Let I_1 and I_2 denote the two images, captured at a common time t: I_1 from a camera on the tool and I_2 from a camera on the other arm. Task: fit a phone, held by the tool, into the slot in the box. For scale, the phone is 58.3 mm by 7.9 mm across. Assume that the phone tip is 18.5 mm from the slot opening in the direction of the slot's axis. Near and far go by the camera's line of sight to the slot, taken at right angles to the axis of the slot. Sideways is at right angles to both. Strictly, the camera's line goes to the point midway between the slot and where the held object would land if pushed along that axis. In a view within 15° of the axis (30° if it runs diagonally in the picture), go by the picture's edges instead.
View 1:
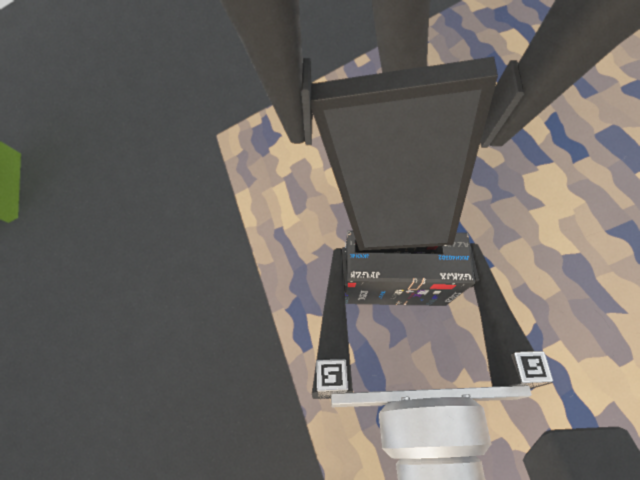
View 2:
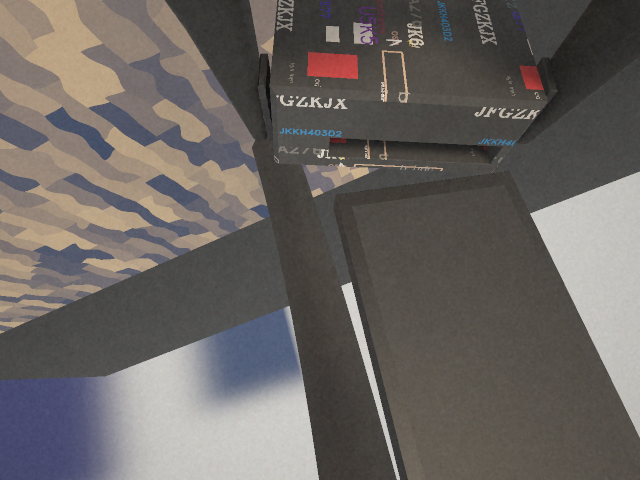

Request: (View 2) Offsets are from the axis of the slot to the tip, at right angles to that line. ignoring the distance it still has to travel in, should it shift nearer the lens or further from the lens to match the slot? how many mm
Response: further from the lens, 4 mm

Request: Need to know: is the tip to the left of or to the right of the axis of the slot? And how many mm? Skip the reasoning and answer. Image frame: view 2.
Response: 1 mm right

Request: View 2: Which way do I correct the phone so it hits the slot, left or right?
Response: left

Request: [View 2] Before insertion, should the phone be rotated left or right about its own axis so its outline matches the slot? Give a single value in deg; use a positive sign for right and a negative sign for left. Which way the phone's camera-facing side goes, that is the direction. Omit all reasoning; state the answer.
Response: 0

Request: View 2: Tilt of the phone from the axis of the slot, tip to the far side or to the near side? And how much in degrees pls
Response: 4° to the near side

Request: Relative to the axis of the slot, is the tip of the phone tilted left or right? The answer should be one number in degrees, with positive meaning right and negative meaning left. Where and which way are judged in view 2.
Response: -11

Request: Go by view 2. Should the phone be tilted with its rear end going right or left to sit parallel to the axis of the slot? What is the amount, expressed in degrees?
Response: 11° left
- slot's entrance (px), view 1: (398, 246)
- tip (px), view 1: (404, 242)
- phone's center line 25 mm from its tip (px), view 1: (404, 226)
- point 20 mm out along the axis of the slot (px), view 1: (404, 235)
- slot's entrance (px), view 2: (413, 151)
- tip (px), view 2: (421, 188)
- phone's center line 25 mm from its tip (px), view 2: (447, 258)
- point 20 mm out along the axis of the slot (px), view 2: (419, 199)
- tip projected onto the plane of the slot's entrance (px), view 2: (416, 143)
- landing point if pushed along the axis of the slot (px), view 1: (399, 252)
